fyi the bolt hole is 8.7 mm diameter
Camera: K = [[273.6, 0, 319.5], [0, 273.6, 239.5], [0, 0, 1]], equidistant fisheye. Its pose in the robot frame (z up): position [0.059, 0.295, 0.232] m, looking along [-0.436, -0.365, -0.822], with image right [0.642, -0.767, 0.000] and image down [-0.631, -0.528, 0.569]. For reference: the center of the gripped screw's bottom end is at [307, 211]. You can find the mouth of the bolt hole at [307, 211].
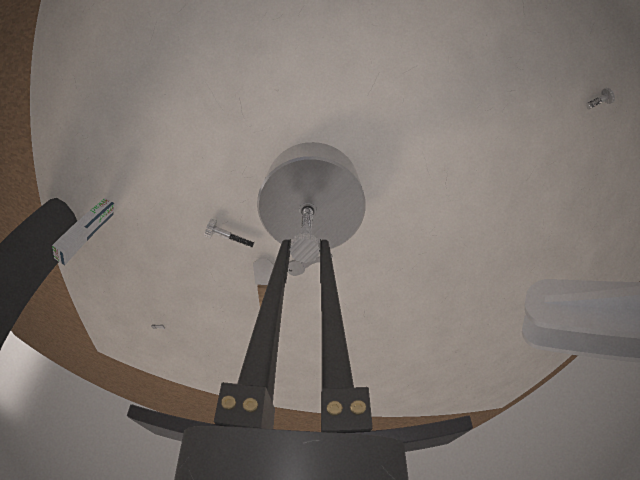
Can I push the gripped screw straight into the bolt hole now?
Yes. It's lined up and straight, so slide it straight in.

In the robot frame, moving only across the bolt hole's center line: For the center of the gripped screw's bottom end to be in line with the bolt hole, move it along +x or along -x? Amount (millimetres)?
0 mm

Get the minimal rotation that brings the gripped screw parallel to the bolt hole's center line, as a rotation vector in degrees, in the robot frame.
[0, 0, 0]

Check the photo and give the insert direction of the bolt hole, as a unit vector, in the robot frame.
[0.00, 0.00, -1.00]

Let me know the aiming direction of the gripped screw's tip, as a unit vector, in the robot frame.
[0.00, 0.00, -1.00]

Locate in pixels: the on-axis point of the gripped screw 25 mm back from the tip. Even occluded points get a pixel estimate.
[306, 229]

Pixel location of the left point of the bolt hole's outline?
[302, 211]

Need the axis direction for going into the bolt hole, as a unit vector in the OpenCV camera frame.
[0.00, -0.57, 0.82]

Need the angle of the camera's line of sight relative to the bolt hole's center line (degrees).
29

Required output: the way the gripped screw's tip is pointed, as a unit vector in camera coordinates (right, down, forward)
[0.00, -0.57, 0.82]

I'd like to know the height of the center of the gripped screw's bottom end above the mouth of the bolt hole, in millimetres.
0

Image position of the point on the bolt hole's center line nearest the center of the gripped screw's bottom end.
[307, 211]

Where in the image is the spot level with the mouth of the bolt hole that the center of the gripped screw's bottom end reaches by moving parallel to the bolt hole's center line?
[307, 211]
